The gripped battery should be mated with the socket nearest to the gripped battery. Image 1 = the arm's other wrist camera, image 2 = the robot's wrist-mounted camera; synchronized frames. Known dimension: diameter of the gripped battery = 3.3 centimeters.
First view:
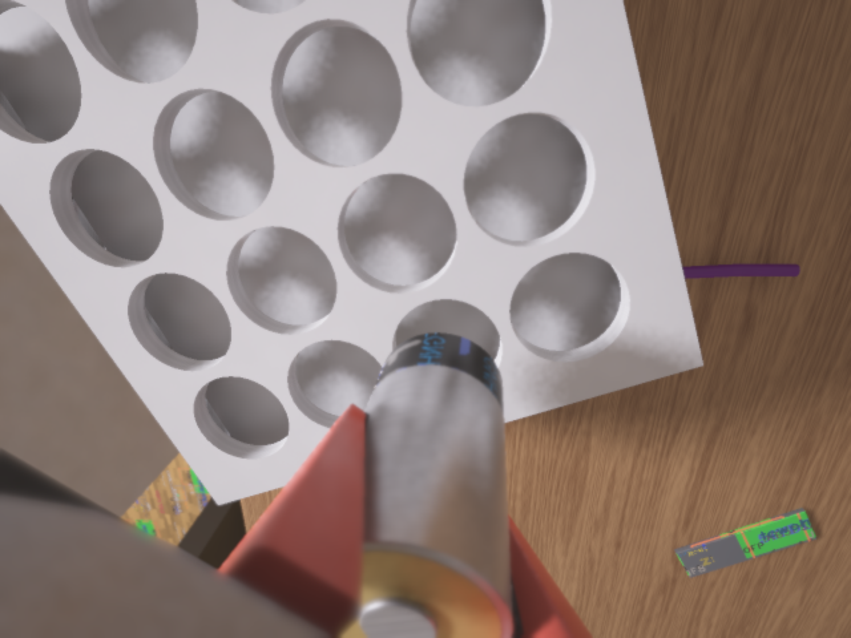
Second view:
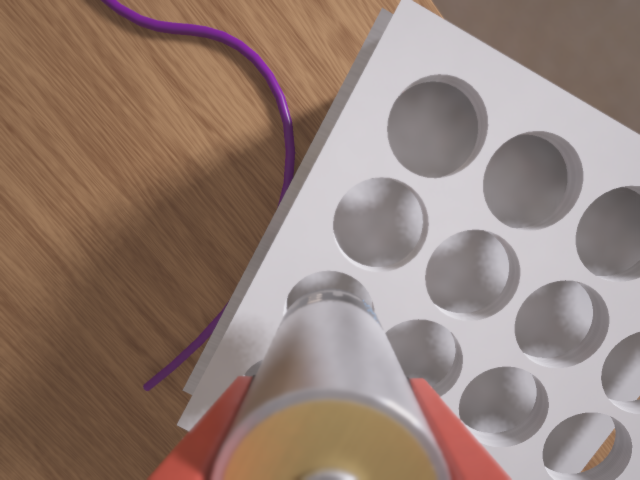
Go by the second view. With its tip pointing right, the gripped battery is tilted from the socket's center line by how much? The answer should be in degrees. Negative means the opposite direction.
+0.1
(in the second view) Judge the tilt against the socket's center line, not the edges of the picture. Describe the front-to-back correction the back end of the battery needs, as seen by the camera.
Leaning away from the camera
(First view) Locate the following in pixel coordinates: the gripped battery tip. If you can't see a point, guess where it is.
(441, 386)
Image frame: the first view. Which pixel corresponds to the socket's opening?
(446, 350)
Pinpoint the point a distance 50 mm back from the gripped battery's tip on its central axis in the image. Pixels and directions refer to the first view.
(411, 553)
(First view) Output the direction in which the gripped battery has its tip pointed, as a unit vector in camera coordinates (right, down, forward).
[0.13, -0.43, 0.89]
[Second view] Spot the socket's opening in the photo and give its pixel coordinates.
(328, 315)
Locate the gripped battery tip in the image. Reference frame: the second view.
(330, 339)
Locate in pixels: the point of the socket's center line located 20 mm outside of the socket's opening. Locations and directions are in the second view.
(328, 338)
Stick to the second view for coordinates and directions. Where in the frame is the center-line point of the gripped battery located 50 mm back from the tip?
(330, 450)
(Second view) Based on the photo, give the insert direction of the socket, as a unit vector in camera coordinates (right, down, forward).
[0.03, -0.15, 0.99]
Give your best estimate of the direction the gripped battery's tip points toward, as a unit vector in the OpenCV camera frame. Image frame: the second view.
[0.03, -0.07, 1.00]
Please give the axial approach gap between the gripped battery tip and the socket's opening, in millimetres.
21.7 mm
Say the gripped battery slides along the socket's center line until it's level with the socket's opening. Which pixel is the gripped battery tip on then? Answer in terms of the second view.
(330, 314)
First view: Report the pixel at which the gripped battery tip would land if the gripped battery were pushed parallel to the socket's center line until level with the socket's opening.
(444, 350)
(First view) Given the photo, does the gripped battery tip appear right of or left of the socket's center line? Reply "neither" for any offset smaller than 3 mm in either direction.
neither
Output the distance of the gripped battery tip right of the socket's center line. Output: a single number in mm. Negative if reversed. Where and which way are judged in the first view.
-0.6
